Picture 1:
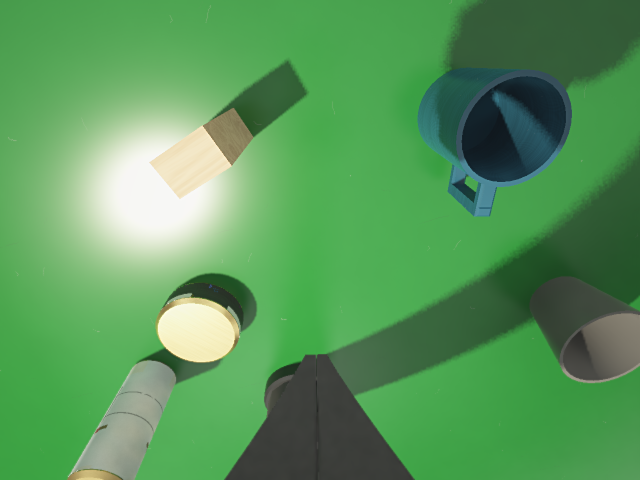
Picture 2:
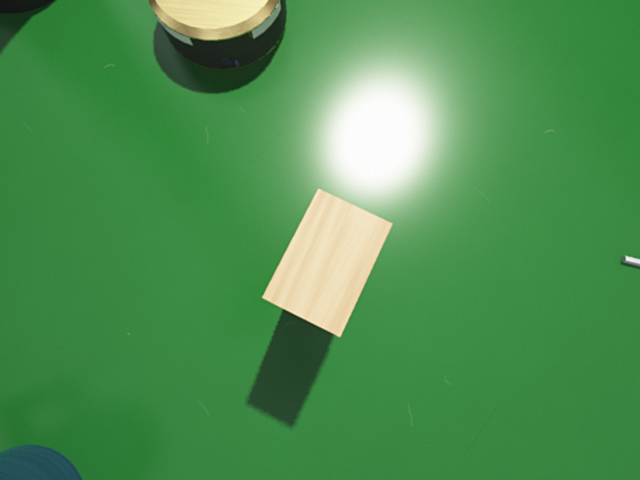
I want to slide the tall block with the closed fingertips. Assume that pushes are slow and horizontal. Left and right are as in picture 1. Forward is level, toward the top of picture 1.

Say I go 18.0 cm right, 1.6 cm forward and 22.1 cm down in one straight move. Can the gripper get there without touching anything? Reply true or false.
false
